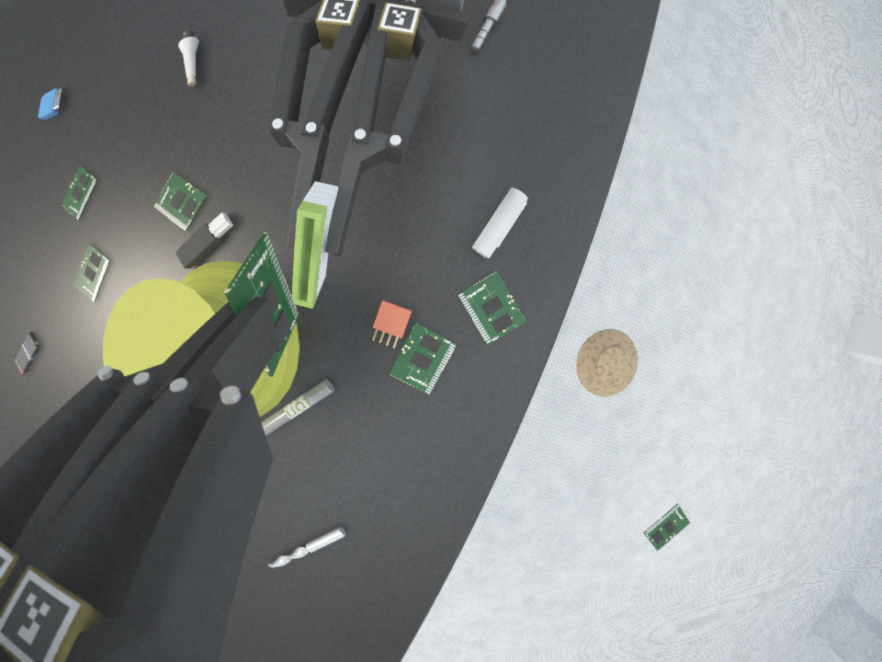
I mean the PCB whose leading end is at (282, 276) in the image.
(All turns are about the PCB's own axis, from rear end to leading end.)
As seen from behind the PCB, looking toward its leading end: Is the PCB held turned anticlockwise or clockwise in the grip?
anticlockwise
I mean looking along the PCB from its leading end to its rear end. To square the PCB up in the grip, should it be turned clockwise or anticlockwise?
anticlockwise
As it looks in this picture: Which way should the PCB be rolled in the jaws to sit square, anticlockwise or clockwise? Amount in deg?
4° clockwise
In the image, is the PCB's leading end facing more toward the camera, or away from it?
away
